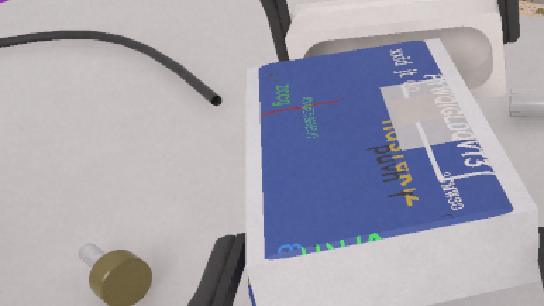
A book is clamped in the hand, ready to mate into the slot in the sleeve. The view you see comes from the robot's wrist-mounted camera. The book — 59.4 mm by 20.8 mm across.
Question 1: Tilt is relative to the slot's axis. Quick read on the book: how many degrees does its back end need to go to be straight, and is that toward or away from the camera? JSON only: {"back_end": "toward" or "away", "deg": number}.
{"back_end": "away", "deg": 2.7}

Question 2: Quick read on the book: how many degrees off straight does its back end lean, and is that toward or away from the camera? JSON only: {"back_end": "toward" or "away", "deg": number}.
{"back_end": "toward", "deg": 2.7}

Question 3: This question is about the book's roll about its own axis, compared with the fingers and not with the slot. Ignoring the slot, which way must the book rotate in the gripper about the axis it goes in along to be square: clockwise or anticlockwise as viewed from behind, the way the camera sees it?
clockwise

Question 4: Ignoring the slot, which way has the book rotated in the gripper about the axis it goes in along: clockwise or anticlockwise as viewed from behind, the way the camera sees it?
anticlockwise

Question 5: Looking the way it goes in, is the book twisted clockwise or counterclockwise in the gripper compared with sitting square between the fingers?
It's twisted counterclockwise in the gripper.

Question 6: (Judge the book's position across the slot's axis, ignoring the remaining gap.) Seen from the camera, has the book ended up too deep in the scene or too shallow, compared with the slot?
Too deep

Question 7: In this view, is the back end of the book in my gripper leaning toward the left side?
No

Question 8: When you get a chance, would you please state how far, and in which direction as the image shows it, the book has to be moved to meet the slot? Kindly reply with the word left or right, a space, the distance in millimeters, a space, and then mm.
right 15.0 mm

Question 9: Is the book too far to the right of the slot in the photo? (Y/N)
N
